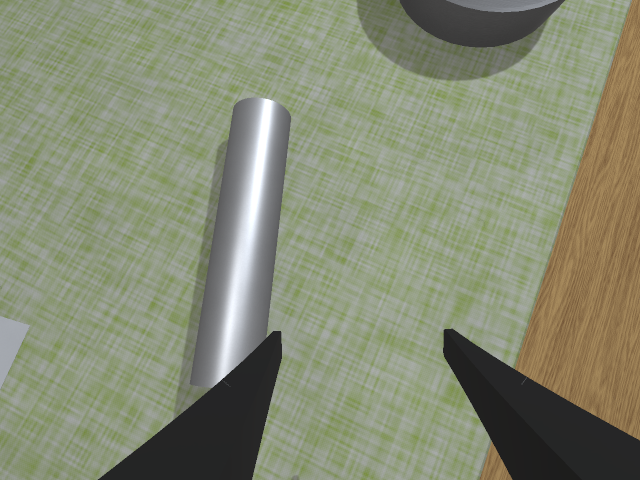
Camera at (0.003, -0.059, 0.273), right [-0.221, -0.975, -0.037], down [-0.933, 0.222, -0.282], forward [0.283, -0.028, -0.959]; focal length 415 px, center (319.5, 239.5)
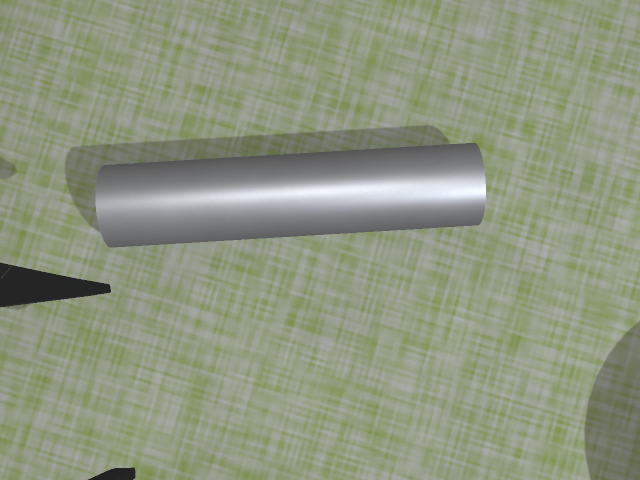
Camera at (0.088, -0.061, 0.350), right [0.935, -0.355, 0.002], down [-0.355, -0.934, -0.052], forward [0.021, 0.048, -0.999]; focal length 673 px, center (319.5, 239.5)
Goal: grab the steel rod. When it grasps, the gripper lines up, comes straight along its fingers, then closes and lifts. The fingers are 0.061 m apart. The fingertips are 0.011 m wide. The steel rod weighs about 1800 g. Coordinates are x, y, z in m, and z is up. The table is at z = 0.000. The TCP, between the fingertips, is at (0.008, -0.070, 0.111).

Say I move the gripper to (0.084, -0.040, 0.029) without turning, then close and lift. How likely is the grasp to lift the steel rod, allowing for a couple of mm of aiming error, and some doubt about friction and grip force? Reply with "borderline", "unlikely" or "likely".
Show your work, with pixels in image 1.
Open fingertips: (226, 237) and (324, 235)
Their height above the table: 0.029 m
Way in: a finger hits the steel rod at (221, 247).
Answer: unlikely
